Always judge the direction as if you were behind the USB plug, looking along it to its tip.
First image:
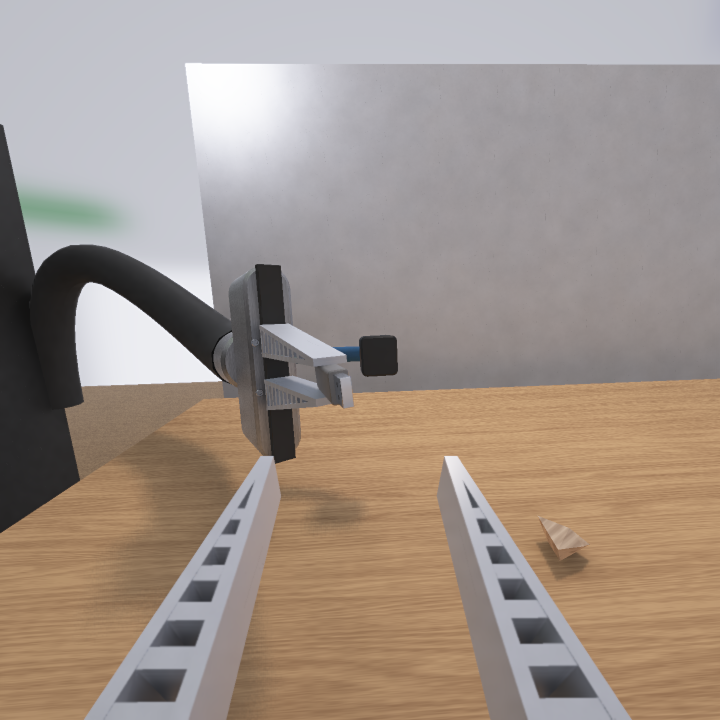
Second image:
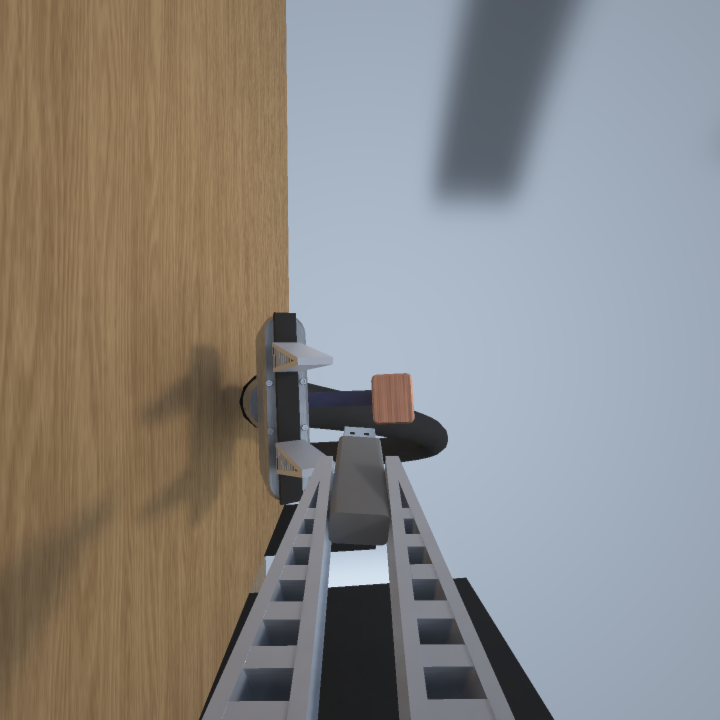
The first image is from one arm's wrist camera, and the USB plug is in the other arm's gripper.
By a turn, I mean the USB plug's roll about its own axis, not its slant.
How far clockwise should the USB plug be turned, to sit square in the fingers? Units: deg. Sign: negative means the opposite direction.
-4
